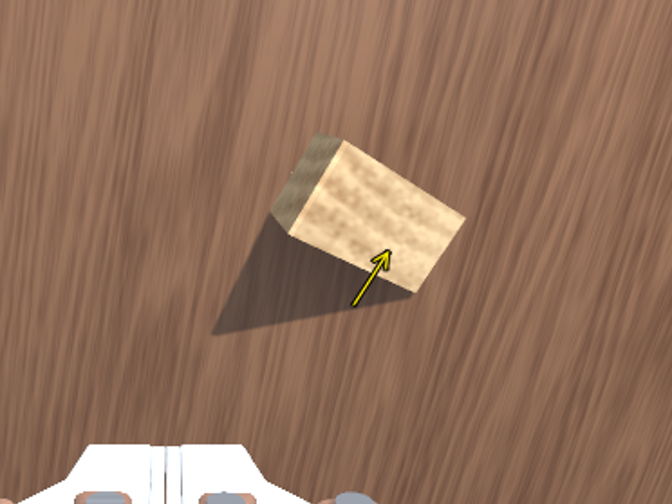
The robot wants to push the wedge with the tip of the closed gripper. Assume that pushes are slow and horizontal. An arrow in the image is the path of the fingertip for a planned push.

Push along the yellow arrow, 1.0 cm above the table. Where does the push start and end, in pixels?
From (353, 304) to (387, 252)

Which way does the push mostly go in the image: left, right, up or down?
up

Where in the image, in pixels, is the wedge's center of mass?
(354, 208)

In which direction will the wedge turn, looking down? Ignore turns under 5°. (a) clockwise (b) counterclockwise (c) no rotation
b
